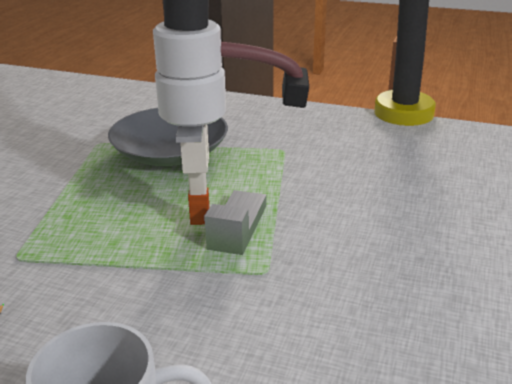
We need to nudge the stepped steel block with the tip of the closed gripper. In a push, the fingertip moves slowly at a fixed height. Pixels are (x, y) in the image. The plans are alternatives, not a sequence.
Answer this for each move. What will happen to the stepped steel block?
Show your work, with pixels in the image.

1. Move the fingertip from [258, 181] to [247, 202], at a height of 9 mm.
Center of mass: [234, 221]
The line of the push goes through the center of mass.
That leaves almost no lever to turn it.
Answer: It slides along with almost no turn.

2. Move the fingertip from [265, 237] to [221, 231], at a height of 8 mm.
Center of mass: [234, 221]
Looking along the push, its line passes 13 mm left of the center of mass.
Pushing on the left turns it clockwise.
Answer: It slides, and turns clockwise by about 35° (seen from above).

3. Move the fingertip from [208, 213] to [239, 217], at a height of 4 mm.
Center of mass: [234, 221]
Looking along the push, its line passes 23 mm left of the center of mass.
Pushing on the left turns it clockwise.
Answer: It slides, and turns clockwise by about 30° (seen from above).

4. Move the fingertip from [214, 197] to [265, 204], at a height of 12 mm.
Center of mass: [234, 221]
Looking along the push, its line passes 44 mm left of the center of mass.
Pushing on the left turns it clockwise.
Answer: It slides, and turns clockwise by about 45° (seen from above).

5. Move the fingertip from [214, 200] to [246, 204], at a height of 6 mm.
Center of mass: [234, 221]
Looking along the push, its line passes 49 mm left of the center of mass.
Pushing on the left turns it clockwise.
Answer: It slides, and turns clockwise by about 25° (seen from above).

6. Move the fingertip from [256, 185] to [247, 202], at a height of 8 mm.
Center of mass: [234, 221]
The line of the push goes through the center of mass.
That leaves almost no lever to turn it.
Answer: It slides along with almost no turn.
